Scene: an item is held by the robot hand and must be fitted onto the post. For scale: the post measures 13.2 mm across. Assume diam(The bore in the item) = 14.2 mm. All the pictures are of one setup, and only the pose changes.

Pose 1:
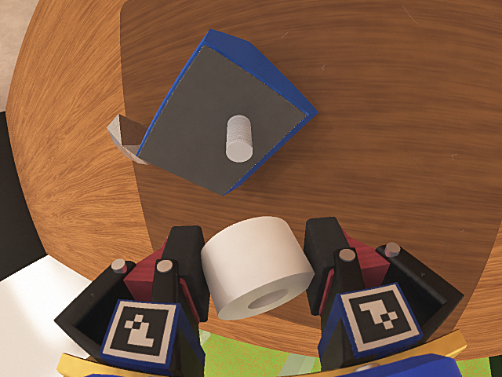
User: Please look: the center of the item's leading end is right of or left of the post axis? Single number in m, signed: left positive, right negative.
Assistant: -0.0015

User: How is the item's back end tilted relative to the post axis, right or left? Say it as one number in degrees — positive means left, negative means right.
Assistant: -18.6

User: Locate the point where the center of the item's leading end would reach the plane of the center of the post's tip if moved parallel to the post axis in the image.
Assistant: [242, 150]

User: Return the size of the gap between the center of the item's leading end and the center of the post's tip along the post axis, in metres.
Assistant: 0.0528 m

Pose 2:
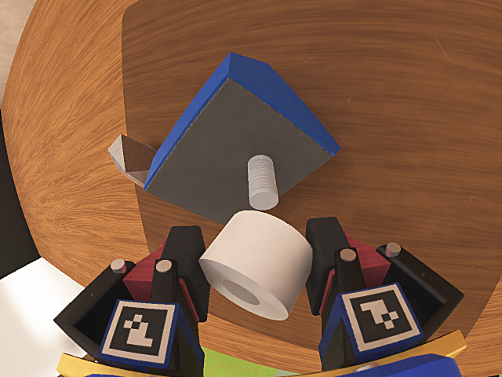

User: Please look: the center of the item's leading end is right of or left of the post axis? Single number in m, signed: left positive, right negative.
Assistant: -0.0011

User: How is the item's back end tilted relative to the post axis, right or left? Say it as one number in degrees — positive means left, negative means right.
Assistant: 32.3

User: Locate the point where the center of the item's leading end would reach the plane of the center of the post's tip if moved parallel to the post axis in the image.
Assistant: [264, 185]

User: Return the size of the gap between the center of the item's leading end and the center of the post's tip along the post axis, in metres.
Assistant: 0.0283 m

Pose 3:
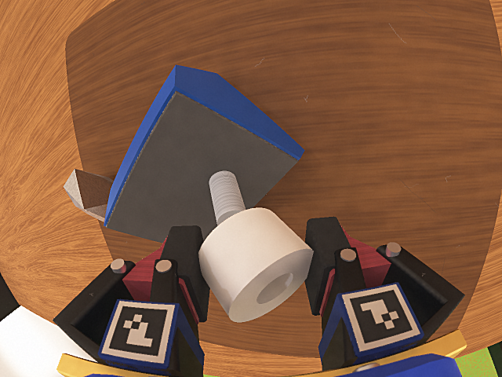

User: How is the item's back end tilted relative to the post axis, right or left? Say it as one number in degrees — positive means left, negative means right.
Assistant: -19.6

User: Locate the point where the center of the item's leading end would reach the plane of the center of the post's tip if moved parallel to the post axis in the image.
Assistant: [230, 211]

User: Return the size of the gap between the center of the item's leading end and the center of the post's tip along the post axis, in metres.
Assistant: 0.0167 m

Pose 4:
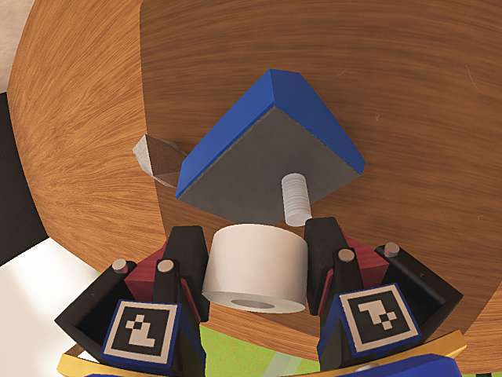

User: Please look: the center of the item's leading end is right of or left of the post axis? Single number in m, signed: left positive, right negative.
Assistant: 0.0165

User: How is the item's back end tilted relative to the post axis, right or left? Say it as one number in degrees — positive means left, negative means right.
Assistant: 8.3

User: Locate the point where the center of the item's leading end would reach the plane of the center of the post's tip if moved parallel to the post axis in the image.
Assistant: [258, 190]

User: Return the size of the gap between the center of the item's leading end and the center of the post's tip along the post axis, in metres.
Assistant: 0.0243 m

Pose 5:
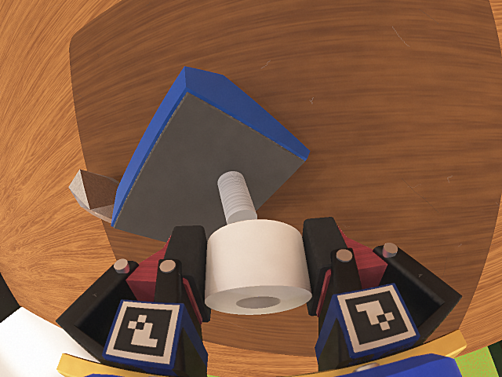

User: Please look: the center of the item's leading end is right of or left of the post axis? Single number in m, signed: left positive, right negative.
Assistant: -0.0018

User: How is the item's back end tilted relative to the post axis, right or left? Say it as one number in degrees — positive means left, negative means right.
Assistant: 12.3

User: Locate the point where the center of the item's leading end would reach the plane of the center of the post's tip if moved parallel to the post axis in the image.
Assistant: [243, 207]

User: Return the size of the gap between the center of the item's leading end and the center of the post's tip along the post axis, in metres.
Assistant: 0.0186 m

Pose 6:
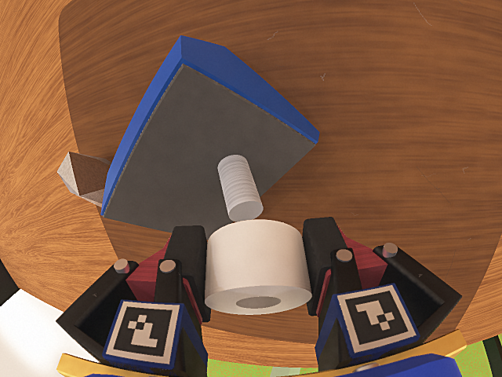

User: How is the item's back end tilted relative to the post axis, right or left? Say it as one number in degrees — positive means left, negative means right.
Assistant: 11.3

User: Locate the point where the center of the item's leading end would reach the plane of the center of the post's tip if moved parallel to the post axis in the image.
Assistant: [246, 216]

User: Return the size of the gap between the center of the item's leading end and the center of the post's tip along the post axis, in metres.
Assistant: 0.0130 m

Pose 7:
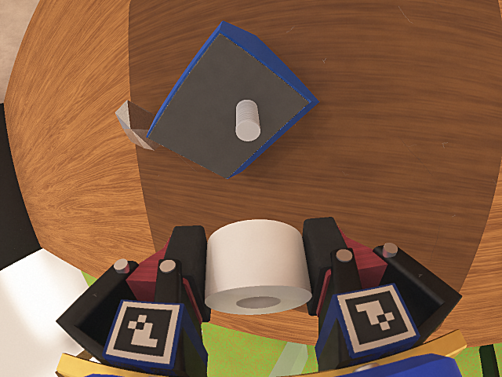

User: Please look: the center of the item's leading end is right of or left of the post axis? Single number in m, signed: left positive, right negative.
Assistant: 0.0000

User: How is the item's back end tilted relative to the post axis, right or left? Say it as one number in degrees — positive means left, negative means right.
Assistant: 0.0

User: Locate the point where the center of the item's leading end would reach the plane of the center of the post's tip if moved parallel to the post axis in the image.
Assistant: [248, 131]

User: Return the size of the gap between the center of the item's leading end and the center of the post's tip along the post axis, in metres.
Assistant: 0.0683 m

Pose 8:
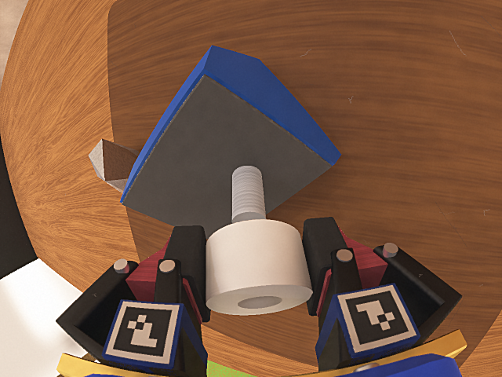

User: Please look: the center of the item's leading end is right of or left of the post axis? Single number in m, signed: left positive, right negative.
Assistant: -0.0012

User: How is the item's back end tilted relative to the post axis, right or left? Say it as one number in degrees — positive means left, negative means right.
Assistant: -2.6

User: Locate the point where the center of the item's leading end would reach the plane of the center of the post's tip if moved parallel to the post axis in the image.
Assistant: [252, 219]

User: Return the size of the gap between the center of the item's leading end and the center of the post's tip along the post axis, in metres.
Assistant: 0.0115 m
